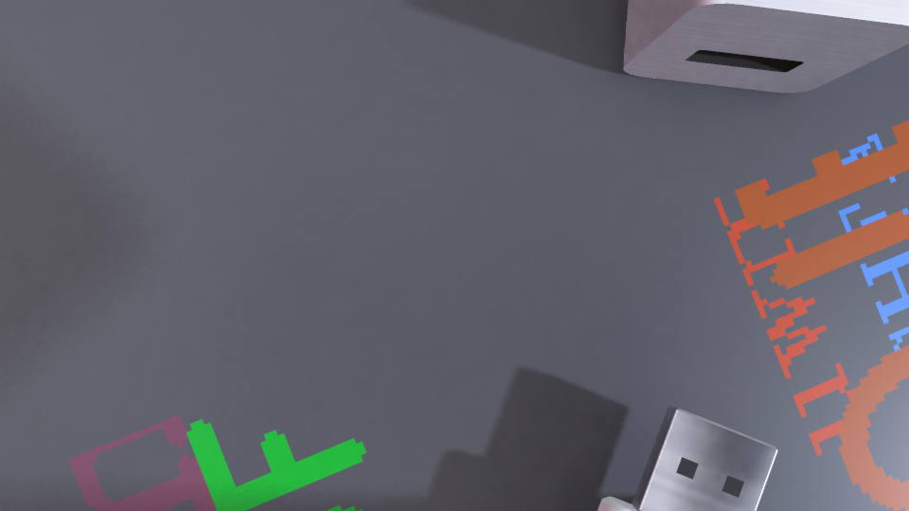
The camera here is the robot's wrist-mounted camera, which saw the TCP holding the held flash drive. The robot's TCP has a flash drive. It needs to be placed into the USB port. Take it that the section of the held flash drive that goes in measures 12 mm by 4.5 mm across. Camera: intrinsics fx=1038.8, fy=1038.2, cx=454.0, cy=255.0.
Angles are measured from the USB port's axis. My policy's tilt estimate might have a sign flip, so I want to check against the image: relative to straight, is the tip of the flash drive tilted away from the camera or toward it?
The tip is tilted away from the camera.
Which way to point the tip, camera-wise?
Toward the camera.
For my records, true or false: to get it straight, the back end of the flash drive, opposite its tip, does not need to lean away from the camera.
False
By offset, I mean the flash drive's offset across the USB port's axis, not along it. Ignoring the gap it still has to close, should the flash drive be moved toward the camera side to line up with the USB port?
No
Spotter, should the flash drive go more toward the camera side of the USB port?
No
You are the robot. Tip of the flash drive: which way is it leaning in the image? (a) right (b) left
a
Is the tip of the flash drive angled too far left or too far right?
Too far right
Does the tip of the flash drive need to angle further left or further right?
Further left
